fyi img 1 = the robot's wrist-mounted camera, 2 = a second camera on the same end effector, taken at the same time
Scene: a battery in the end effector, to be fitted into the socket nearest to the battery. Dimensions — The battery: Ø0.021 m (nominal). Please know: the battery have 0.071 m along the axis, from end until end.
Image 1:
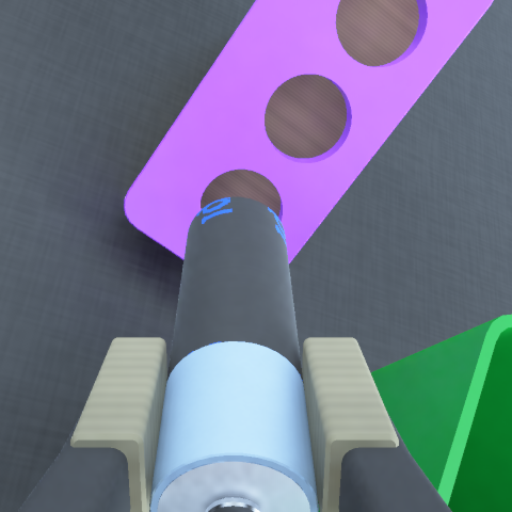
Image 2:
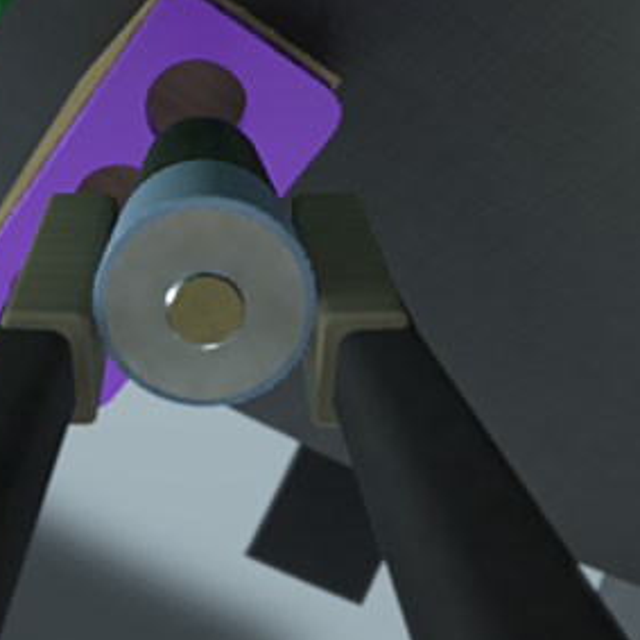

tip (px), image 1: (236, 240)
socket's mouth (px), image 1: (240, 210)
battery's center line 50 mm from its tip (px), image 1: (234, 403)
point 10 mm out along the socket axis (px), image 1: (241, 220)
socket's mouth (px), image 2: (196, 109)
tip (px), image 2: (202, 176)
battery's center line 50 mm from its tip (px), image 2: (204, 251)
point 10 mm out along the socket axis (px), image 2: (196, 125)
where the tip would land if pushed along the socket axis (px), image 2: (202, 114)
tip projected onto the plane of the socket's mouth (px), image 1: (236, 206)
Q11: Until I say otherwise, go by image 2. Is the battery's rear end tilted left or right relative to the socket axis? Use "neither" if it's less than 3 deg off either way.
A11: neither
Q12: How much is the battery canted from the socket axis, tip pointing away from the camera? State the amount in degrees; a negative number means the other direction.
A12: 13
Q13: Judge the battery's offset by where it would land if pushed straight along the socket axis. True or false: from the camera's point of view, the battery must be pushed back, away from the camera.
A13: False
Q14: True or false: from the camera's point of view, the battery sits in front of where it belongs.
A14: False
